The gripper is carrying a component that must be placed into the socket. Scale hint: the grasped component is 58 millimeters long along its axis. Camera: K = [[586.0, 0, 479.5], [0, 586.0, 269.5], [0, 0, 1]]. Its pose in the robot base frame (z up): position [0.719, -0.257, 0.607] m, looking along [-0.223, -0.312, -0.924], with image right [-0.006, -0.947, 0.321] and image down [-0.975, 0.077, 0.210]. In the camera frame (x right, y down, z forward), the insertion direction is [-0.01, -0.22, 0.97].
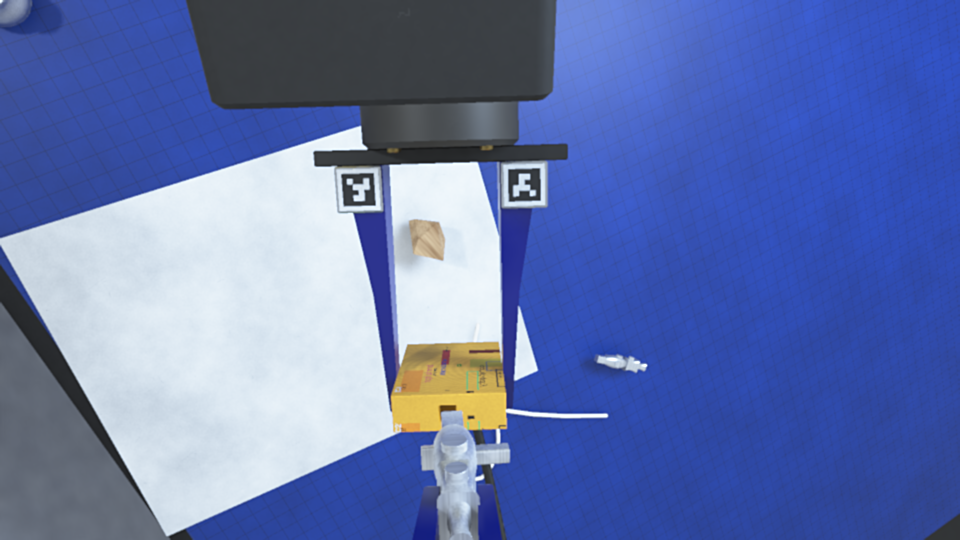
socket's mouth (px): (447, 413)
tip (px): (451, 420)
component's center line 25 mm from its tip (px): (455, 465)
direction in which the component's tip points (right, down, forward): [-0.08, -0.22, 0.97]
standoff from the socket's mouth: 41 mm
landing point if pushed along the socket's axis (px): (455, 368)

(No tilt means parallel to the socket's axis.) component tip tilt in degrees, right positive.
-3.8

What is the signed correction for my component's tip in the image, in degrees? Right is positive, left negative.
3.8°

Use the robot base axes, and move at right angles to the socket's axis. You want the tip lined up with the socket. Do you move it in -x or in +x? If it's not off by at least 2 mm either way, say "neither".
-x

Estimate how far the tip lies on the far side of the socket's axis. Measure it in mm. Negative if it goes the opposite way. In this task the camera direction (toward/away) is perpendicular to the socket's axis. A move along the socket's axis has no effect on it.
-18

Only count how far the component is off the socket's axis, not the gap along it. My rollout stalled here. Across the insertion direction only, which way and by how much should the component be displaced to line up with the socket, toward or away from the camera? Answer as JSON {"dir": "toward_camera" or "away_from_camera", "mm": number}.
{"dir": "away_from_camera", "mm": 18}

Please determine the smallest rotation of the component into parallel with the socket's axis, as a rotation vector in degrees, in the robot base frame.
[-4, 0, 0]

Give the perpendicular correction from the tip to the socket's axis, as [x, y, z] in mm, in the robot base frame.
[-18.1, 3.1, -1.0]

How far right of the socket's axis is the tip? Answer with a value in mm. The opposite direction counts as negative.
2
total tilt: 3.8°
